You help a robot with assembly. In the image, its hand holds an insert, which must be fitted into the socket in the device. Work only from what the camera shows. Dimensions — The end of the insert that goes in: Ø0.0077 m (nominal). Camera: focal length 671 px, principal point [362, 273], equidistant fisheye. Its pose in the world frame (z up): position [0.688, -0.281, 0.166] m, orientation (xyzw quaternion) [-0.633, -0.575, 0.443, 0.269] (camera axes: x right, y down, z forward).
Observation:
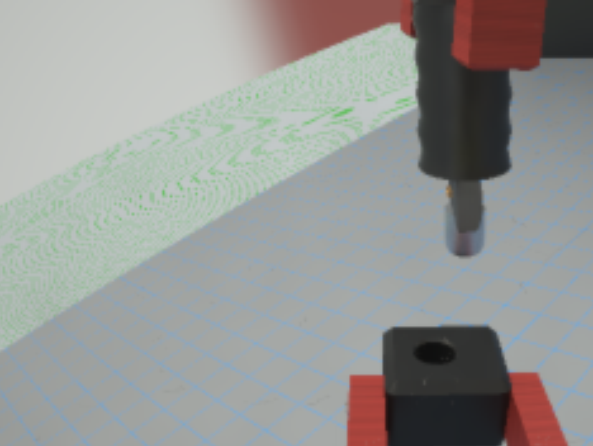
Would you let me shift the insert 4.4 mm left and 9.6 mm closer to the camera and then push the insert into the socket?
Not yet. Swing the insert's back end 3 degrees right, pivoting on its tip. Then make that move, and slide it straight in.
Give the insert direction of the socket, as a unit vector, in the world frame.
[0.01, -0.24, -0.97]
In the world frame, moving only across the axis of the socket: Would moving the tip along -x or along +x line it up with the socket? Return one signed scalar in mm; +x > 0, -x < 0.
+9.1
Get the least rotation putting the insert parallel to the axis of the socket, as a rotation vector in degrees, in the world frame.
[-3, 0, 0]
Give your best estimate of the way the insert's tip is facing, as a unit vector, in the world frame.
[0.00, -0.19, -0.98]
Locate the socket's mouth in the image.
[435, 351]
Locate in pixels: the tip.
[464, 249]
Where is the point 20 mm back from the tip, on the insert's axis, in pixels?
[464, 150]
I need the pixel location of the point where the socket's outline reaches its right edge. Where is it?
[455, 352]
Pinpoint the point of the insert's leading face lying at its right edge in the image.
[481, 249]
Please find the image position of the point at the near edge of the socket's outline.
[434, 363]
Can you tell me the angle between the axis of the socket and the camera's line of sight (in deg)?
55
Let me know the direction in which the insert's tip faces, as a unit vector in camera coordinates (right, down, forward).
[0.06, 0.87, 0.49]
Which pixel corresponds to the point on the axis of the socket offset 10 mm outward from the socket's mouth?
[437, 307]
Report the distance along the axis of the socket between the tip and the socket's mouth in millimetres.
17.5 mm
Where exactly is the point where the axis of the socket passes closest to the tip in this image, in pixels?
[439, 271]
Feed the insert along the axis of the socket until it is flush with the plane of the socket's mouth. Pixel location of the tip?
[459, 325]
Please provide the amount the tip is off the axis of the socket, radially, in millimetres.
10.5
